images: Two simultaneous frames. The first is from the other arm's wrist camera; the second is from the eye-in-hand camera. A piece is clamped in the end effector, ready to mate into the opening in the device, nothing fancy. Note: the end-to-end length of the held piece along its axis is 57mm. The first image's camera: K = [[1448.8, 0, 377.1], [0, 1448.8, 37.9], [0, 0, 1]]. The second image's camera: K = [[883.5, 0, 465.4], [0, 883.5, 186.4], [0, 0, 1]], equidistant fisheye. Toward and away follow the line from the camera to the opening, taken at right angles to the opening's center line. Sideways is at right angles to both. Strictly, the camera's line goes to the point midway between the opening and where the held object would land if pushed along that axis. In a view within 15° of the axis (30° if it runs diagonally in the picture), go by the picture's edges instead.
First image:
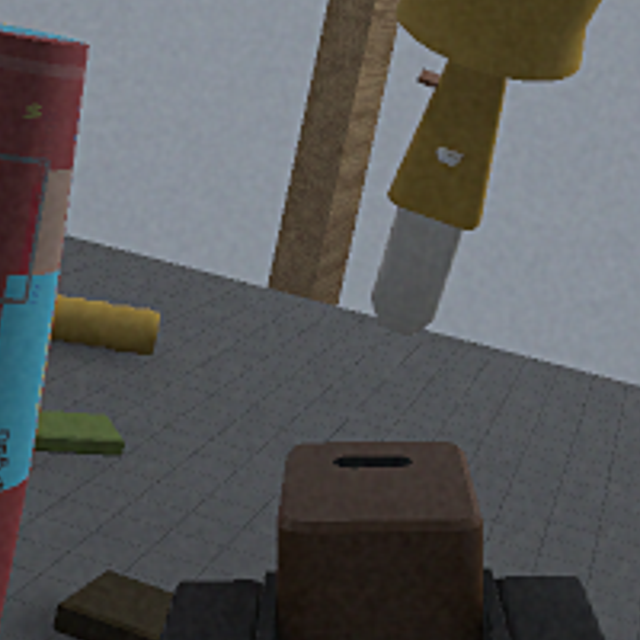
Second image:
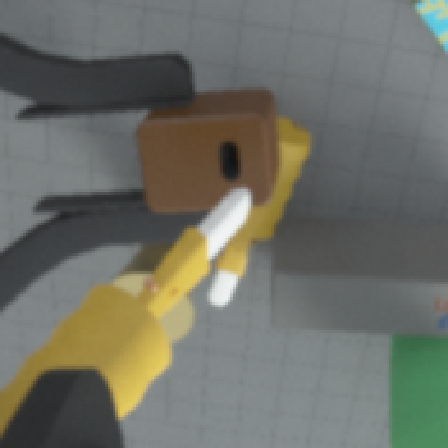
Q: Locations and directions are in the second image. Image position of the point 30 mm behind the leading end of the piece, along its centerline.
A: (120, 338)
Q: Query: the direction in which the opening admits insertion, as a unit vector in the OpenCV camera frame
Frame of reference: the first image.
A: [0.00, 1.00, 0.02]
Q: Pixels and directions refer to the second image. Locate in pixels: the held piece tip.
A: (245, 198)
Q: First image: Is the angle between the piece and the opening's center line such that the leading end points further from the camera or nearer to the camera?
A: Further
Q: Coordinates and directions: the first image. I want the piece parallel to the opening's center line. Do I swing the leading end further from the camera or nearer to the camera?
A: Nearer
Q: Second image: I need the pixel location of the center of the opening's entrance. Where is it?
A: (229, 161)
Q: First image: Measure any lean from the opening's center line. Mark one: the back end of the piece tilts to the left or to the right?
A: right
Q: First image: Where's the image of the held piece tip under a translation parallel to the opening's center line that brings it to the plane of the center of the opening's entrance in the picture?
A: (397, 448)
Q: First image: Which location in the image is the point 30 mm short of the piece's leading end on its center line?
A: (494, 16)
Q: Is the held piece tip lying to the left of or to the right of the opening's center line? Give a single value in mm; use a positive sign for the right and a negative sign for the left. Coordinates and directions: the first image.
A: 2
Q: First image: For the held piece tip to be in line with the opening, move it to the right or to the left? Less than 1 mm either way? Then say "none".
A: Left
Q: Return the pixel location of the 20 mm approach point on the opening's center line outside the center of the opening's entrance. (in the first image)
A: (371, 216)
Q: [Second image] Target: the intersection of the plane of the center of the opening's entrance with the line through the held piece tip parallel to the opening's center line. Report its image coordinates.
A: (253, 173)
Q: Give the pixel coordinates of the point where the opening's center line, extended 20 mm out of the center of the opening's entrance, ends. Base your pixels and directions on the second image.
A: (209, 211)
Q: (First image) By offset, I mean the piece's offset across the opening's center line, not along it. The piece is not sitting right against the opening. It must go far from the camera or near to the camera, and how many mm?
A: Near to the camera, by 3 mm.
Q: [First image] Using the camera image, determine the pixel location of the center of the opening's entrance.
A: (372, 461)
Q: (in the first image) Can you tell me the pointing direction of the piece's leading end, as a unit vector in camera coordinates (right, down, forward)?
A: [-0.24, 0.86, 0.45]
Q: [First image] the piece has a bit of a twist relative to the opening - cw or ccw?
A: cw
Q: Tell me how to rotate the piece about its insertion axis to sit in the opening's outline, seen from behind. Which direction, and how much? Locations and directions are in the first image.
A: Counterclockwise, 13.5 degrees
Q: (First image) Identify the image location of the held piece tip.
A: (396, 326)
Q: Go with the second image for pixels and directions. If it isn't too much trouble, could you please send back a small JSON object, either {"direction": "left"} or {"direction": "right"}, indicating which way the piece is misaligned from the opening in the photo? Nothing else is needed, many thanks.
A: {"direction": "right"}
